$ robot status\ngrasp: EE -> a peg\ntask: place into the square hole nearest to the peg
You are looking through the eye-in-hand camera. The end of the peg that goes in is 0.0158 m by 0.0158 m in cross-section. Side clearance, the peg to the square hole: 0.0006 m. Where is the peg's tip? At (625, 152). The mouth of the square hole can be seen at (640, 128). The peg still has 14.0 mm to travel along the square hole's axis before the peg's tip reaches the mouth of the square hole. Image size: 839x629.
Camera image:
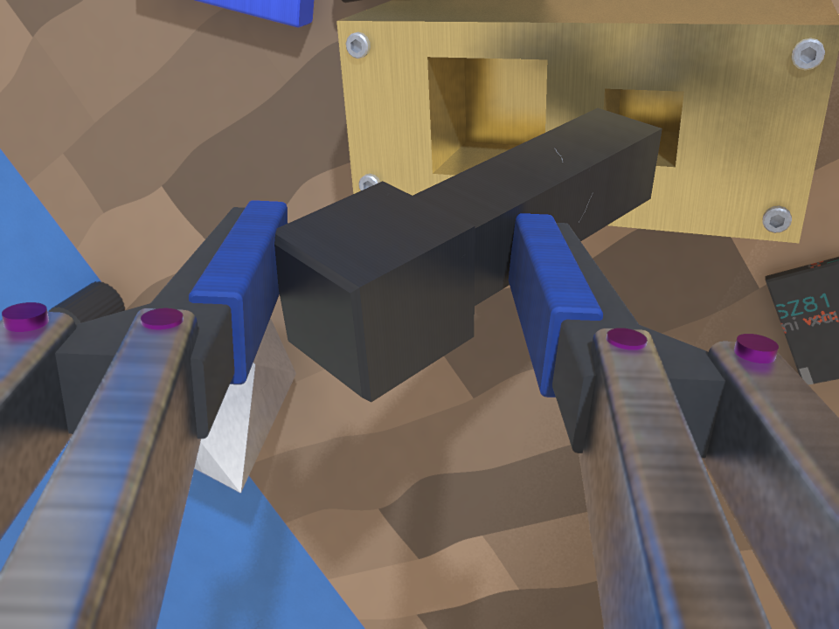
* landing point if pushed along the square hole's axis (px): (634, 133)
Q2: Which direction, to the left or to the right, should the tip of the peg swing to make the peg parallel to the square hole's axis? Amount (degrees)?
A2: 24 deg left
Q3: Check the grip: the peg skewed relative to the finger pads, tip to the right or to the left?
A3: right
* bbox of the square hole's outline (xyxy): [599, 88, 684, 167]
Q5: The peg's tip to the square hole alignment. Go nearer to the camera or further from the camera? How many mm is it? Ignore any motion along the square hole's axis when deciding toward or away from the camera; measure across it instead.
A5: 1.7 mm nearer
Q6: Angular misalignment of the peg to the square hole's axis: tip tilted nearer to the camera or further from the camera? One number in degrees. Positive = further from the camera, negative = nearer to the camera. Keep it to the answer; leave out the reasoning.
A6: -14
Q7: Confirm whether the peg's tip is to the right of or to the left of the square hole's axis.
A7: left
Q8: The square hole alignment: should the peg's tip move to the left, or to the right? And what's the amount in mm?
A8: 0.7 mm right
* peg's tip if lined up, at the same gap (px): (632, 146)
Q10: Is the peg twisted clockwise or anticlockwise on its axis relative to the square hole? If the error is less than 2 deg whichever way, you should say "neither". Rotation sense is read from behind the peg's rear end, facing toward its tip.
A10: clockwise
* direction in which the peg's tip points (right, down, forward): [0.73, -0.43, 0.53]
